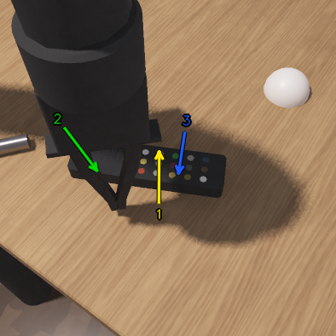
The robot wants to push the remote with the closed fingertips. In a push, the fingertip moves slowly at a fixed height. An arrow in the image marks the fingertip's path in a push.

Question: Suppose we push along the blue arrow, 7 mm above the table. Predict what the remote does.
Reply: It slides, and turns clockwise by about 20° (seen from above).
